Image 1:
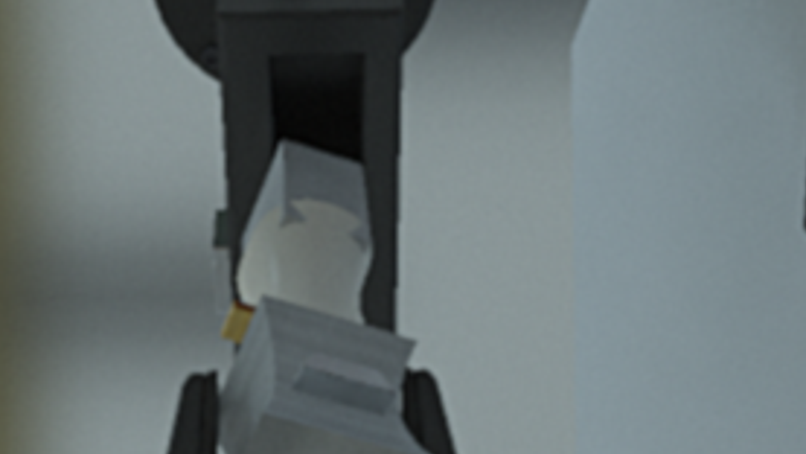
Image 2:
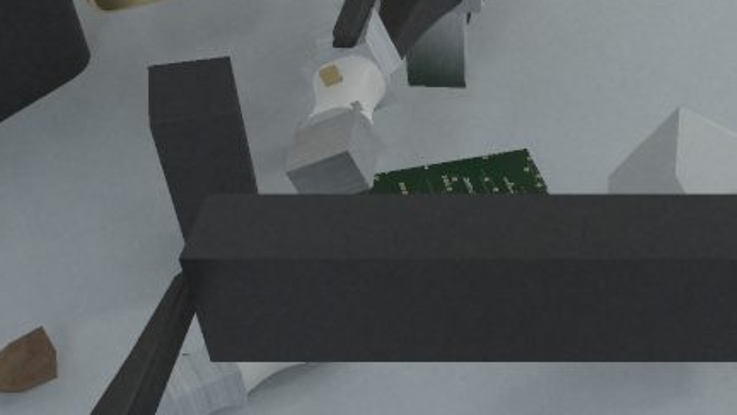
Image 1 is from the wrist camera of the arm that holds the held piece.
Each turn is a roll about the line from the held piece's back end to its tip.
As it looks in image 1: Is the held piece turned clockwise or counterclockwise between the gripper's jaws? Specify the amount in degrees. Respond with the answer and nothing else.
21° clockwise
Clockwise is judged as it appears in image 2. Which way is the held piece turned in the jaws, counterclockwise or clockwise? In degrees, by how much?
21° counterclockwise
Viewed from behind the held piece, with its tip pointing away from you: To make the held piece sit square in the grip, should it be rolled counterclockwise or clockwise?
counterclockwise
